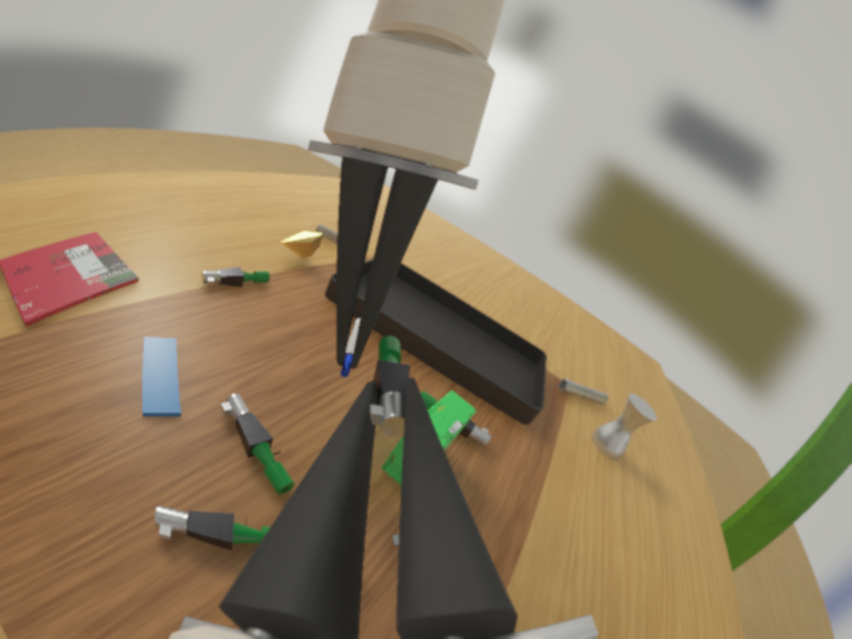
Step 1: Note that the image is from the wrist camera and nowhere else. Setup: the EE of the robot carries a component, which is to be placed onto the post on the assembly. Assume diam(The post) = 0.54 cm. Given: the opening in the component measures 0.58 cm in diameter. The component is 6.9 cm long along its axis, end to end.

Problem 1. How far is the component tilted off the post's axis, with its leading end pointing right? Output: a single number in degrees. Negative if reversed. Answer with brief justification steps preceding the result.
Leading end at (389, 345)
50 mm back along its center line: (392, 399)
If it were straight, that would be at (383, 396)
The difference has a component of 9.7 px right
At about 2.29 px/mm, that's 9.7 / 2.29 = 4.2 mm
Its tail end leans asin(4.2 / 50) = 5° that way, so its leading end points left
Final answer: -5
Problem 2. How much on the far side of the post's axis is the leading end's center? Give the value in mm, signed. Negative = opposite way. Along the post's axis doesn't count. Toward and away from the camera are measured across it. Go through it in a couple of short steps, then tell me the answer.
Leading end at (389, 345), post at (344, 373)
Gap along the axis ≈ 1.0 mm
Pushed straight on, it lands at (389, 344)
Its miss has a component of 38.6 px toward the camera
Scale that way ≈ 1.52 px/mm
Offset = 38.6 / 1.52 = 25.4 mm
Final answer: -25.4
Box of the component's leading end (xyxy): [378, 335, 399, 354]
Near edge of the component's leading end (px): (391, 336)
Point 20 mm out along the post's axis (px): (338, 392)
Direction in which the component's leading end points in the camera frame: [-0.13, -0.38, 0.92]
